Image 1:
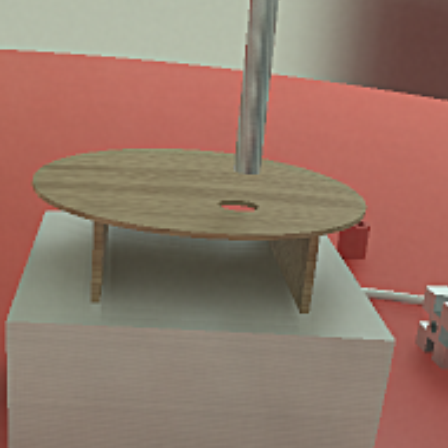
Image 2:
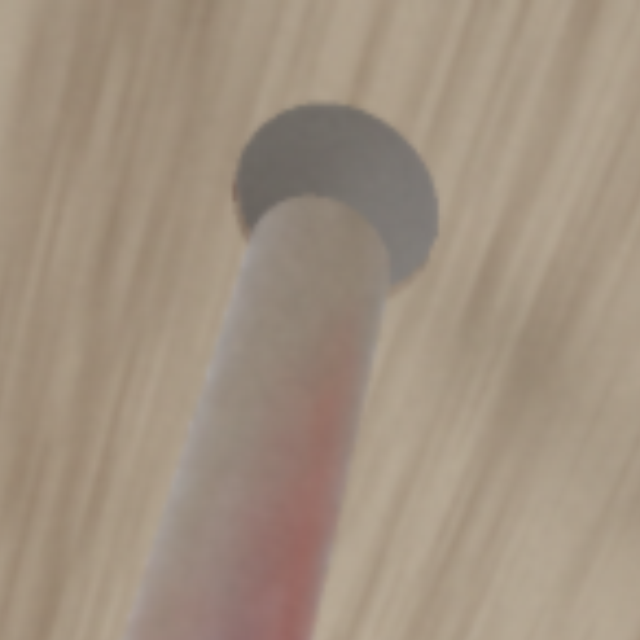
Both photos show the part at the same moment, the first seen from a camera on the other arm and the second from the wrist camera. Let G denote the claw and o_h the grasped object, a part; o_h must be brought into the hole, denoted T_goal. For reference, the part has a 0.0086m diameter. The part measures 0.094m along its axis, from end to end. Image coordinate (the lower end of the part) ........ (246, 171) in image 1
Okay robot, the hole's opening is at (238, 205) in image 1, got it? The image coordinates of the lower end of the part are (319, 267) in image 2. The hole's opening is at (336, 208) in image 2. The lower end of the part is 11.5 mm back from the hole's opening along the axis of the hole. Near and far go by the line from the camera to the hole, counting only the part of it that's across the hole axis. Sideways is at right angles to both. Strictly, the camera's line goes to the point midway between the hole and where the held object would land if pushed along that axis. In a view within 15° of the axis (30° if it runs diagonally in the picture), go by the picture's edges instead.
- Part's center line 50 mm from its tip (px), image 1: (262, 15)
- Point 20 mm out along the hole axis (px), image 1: (244, 145)
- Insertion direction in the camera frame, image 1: [-0.08, 0.89, 0.44]
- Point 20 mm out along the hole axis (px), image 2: (295, 360)
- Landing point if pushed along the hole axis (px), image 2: (342, 184)
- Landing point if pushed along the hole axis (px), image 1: (243, 205)

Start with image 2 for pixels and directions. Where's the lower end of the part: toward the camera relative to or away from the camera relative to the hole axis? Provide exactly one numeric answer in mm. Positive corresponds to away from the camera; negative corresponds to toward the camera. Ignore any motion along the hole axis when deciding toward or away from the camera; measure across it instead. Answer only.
-2

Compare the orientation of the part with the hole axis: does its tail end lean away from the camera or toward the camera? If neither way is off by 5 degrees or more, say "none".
none

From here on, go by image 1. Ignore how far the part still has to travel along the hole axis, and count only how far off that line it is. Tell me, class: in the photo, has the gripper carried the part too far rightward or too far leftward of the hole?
It has carried it too far rightward.
